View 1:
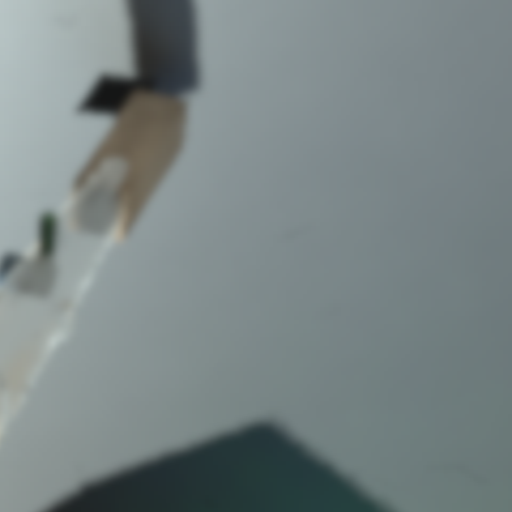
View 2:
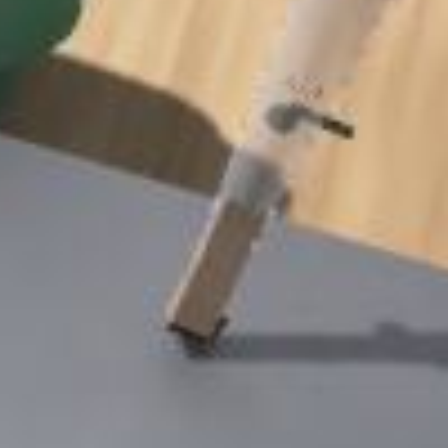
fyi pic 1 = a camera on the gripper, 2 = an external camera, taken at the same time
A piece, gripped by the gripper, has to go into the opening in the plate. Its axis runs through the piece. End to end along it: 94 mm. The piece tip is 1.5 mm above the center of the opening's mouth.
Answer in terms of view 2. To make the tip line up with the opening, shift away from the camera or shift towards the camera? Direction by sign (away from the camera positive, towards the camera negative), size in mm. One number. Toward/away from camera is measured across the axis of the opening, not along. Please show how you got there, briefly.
View 2: tip at (187, 327), opening at (198, 324)
View 1: tip at (160, 118), opening at (116, 96)
Let g be the gap along the axis, d the offset away from view 2's camera, and s the offset to the right in view 2
s ≈ -0.8 mm
In view 2 it looks -0.4 mm out along the axis: 0.82 g + 0.57 d = -0.4
In view 1 it looks 2.6 mm across the axis (right is positive): -0.99 d + 0.16 s = 2.6
Solving: g = 1.4 mm, d = -2.8 mm
=> 2.8
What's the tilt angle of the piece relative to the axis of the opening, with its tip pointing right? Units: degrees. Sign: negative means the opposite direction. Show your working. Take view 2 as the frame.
Tip at (187, 327)
20 mm back along its center line: (289, 109)
If it were straight, that would be at (208, 126)
The difference has a component of 79.2 px right
At about 12.48 px/mm, that's 79.2 / 12.48 = 6.3 mm
Its back end leans asin(6.3 / 20) = 18° that way, so its tip points left
=> -18
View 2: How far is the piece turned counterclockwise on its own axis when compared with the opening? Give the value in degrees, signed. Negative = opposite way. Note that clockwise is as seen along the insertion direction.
24
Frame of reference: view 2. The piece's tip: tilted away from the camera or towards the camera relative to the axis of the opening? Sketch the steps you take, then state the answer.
If it were straight, the piece would be seen about 55° from end-on
It's seen about 85° from end-on
Its back end leans 85 - 55 = 30° away from the camera, so its tip points towards the camera
=> towards
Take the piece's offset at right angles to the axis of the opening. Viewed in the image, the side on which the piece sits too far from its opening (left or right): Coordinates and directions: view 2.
Left
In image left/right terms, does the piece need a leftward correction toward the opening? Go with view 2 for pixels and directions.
No
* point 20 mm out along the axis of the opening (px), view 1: (150, 354)
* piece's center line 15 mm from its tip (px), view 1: (75, 244)
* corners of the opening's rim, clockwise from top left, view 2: (186, 306), (228, 319), (209, 342), (167, 328)
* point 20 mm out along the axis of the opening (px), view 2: (219, 125)
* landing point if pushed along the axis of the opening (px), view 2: (185, 341)
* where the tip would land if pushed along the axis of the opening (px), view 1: (158, 99)
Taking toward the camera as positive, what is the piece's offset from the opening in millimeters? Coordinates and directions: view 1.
-1.3 mm
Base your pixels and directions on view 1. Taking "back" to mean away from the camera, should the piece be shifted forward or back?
forward
